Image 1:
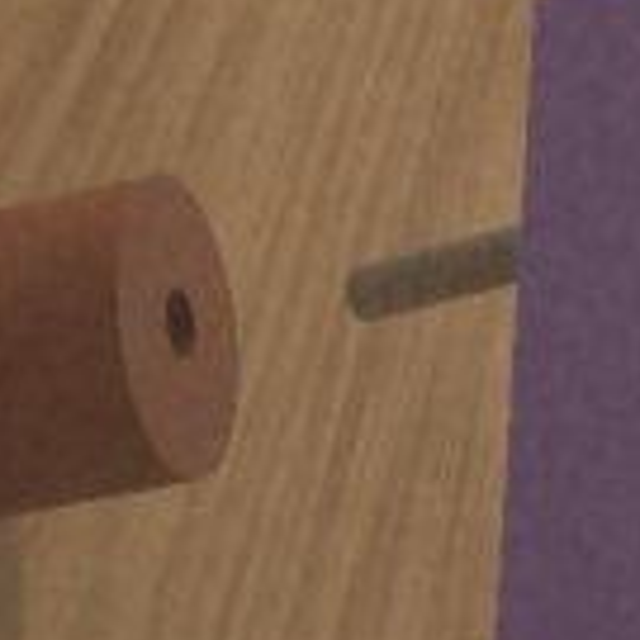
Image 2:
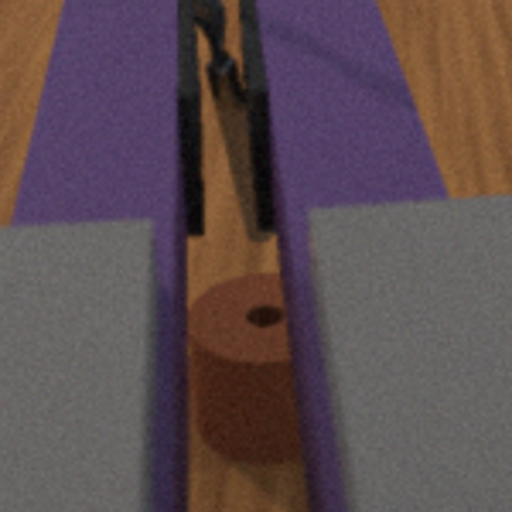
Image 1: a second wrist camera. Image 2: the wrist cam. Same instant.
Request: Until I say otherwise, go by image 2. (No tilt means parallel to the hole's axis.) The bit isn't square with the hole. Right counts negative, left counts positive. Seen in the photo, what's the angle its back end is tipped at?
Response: 9°

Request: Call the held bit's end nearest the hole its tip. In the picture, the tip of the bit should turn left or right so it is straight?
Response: left

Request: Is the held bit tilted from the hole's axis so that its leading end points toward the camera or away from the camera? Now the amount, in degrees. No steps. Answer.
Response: away, 6°

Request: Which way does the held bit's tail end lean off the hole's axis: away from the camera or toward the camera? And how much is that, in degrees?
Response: toward, 6°

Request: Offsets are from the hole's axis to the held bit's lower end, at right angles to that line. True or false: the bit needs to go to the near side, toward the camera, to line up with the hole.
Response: False
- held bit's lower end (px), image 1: [357, 295]
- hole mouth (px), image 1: [181, 324]
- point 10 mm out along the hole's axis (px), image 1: [337, 292]
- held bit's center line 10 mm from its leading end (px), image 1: [505, 256]
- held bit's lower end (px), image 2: [261, 235]
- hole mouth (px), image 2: [264, 315]
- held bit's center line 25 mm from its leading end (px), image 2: [216, 44]
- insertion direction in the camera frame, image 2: [0.05, 0.91, 0.40]
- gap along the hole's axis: 11.3 mm
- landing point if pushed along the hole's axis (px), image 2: [264, 319]
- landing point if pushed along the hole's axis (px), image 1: [178, 332]

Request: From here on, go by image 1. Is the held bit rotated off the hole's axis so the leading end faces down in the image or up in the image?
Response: down

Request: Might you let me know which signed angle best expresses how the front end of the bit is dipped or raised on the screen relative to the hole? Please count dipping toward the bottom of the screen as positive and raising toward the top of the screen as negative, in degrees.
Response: +3°

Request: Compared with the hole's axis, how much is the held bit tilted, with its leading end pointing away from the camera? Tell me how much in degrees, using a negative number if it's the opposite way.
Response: 10

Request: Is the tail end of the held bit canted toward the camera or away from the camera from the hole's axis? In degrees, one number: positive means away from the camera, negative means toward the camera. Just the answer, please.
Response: -10
